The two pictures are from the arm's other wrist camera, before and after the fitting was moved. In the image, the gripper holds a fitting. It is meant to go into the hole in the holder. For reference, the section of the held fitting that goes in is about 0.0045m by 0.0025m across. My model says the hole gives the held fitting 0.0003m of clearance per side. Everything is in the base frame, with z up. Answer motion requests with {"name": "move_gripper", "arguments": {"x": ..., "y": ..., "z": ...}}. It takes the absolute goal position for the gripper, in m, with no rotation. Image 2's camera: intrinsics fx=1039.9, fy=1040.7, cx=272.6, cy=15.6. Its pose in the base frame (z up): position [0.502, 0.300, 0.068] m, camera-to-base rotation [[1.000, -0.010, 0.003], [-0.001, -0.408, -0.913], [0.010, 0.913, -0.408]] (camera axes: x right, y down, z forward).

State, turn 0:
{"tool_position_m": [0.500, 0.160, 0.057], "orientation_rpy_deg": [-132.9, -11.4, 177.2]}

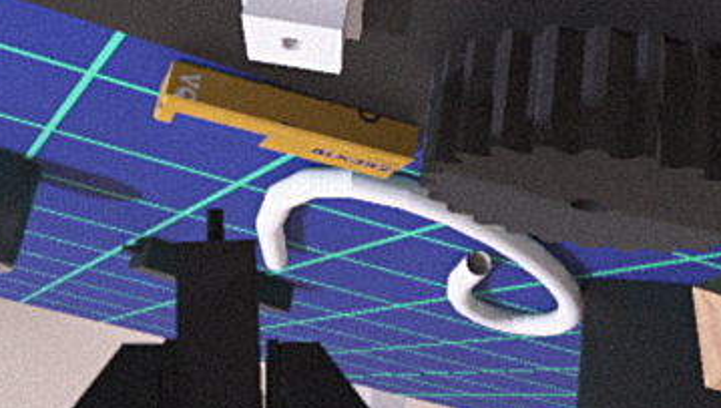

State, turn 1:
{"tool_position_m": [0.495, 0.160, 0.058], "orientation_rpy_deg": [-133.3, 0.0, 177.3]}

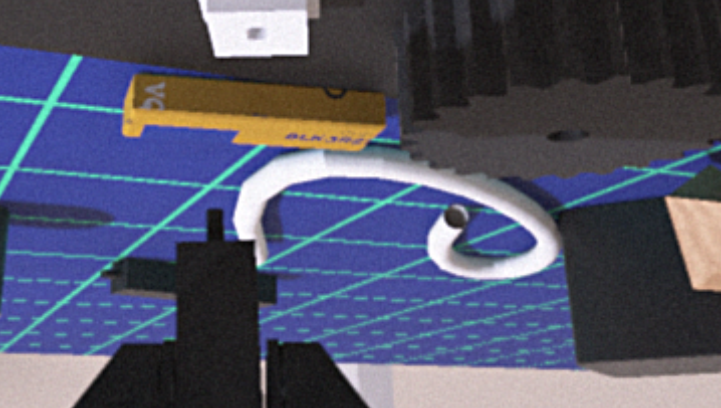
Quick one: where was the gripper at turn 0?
[0.500, 0.160, 0.057]
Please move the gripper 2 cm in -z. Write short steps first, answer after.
Now at [0.495, 0.160, 0.058]
Move by [0.000, 0.000, -0.020]
x: 0.495 + 0.000 = 0.495
y: 0.160 + 0.000 = 0.160
z: 0.058 - 0.020 = 0.038
Answer: {"name": "move_gripper", "arguments": {"x": 0.495, "y": 0.160, "z": 0.038}}
